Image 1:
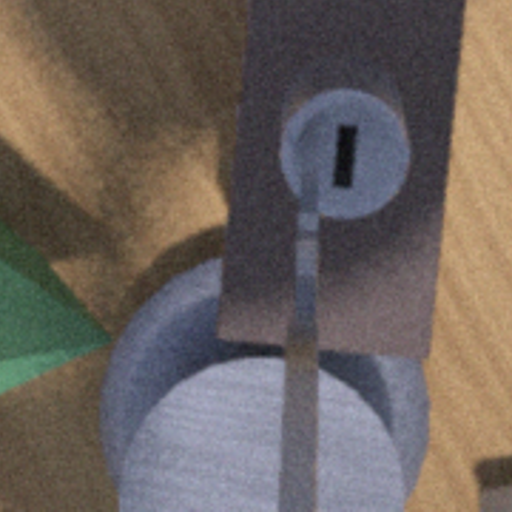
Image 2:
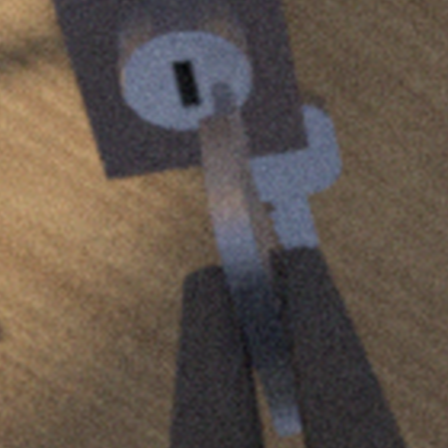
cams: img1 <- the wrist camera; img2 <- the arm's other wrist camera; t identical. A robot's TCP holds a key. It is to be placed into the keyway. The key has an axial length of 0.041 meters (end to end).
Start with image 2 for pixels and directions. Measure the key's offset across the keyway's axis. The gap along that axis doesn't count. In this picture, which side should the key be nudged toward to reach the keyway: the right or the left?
It should be nudged toward the left.
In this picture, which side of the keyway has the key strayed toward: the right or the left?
It has strayed toward the right.
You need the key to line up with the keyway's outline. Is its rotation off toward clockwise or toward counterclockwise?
It's off toward counterclockwise.
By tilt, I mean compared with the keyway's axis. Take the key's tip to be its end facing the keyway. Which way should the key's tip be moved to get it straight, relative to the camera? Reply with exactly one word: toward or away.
toward
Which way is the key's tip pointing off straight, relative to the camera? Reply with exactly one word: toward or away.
away
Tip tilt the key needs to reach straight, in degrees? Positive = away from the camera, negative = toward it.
-22°
